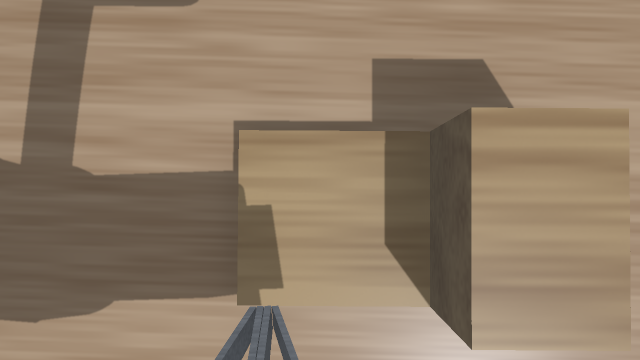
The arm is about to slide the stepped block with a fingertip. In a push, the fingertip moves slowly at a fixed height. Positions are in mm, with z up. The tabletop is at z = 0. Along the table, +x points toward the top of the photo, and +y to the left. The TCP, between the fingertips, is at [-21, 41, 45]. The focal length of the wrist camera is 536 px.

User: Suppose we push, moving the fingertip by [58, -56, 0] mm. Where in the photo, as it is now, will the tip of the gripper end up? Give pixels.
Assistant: [499, 75]

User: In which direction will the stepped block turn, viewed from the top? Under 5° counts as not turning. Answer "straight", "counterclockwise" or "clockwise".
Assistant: clockwise

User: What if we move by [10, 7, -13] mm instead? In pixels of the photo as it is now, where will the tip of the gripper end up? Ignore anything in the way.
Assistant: [243, 268]
